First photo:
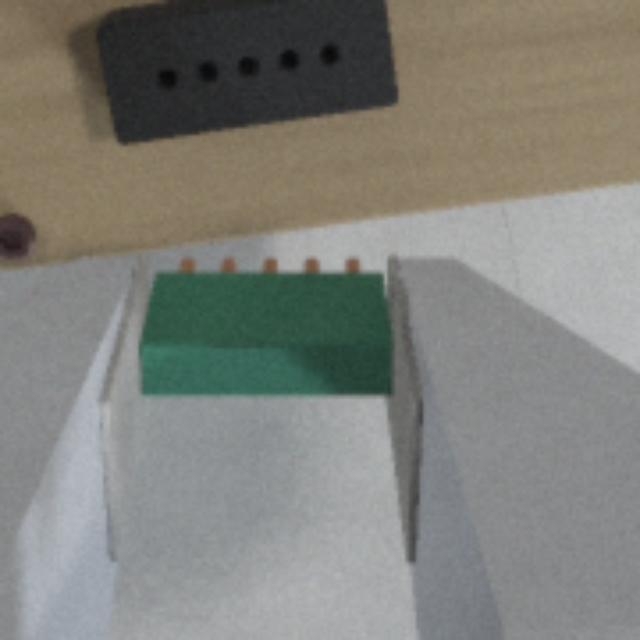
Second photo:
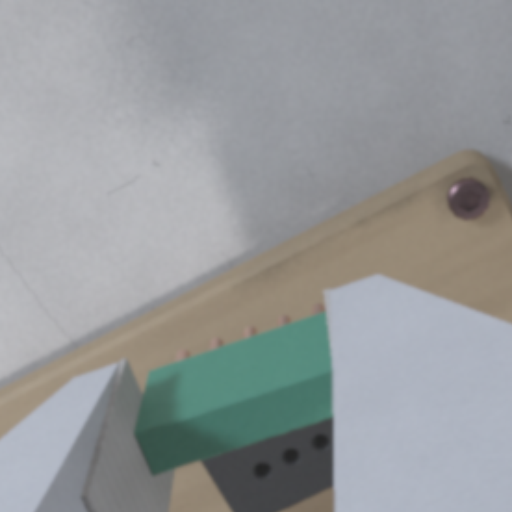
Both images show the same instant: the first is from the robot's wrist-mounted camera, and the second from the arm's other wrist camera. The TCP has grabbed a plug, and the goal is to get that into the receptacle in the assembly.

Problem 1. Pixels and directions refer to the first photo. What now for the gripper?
Turn the plug 8° counterclockwise, as seen from its back end. Shift the plug 4.6 mm left and 22.9 mm closer to the camera. Then guide it straight in.
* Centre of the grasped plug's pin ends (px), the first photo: (270, 265)
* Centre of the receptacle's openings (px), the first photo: (247, 66)
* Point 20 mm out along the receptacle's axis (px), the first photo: (242, 109)
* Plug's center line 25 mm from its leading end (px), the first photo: (267, 351)
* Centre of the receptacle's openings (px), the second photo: (321, 442)
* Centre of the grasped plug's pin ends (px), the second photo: (250, 333)
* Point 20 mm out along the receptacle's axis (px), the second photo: (326, 506)
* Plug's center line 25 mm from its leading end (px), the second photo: (246, 405)
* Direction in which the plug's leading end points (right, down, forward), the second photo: [0.00, -0.35, 0.94]
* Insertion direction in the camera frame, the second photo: [0.00, -0.35, 0.94]
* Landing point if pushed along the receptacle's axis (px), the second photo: (251, 314)
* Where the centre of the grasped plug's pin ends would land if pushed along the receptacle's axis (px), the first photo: (271, 242)

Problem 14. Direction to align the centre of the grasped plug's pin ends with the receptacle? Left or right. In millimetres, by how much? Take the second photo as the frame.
Right, 10.1 mm

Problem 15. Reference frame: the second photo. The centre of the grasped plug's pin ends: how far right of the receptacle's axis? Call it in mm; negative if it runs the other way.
-10.1
